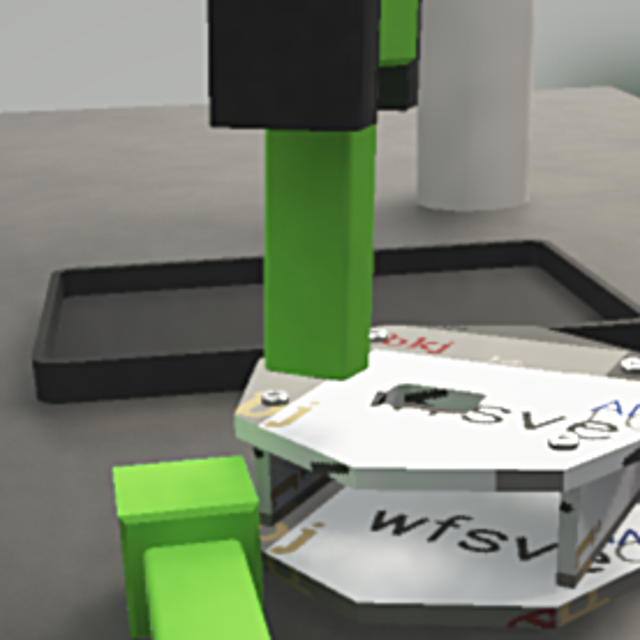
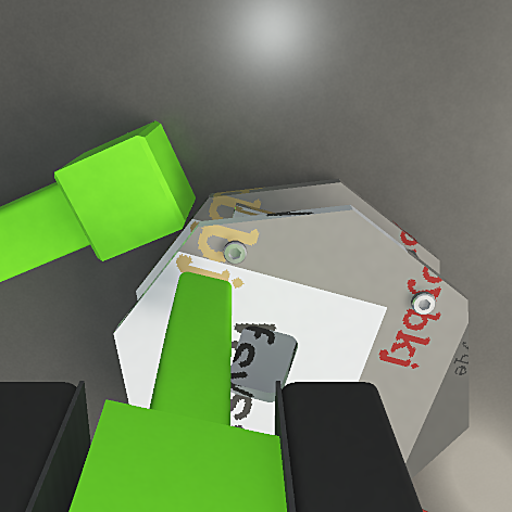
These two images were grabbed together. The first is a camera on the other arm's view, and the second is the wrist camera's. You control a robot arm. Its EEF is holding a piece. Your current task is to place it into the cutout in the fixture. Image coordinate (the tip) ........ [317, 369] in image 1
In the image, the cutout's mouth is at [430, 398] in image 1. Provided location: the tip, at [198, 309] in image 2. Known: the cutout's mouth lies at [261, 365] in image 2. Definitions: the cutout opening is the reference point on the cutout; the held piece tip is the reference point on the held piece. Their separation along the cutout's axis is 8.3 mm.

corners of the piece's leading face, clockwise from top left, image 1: [260, 370], [291, 356], [373, 368], [344, 383]
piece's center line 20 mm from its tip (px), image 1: [318, 243]
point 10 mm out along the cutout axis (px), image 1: [431, 340]
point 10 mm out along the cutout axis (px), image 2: [260, 391]
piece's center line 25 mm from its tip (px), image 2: [189, 383]
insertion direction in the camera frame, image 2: [0.06, -0.34, 0.94]
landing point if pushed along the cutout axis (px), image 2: [203, 292]
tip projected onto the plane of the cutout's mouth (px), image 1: [318, 418]
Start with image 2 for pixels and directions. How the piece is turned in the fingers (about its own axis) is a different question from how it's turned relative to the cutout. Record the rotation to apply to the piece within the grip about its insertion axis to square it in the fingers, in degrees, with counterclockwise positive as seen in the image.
+14°
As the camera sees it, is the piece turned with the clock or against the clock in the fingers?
with
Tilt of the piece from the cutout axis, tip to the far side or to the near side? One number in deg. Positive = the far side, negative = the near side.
-1
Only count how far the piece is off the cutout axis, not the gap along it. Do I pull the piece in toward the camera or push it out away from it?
Push it out away from the camera, 15 mm.
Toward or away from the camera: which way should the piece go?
Away from the camera
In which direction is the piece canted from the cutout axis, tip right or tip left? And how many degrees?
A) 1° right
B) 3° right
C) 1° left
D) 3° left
D
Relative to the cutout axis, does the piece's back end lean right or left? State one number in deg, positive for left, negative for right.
-3
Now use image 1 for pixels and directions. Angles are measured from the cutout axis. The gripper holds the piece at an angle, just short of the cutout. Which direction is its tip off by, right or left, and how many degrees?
Left, 2 degrees
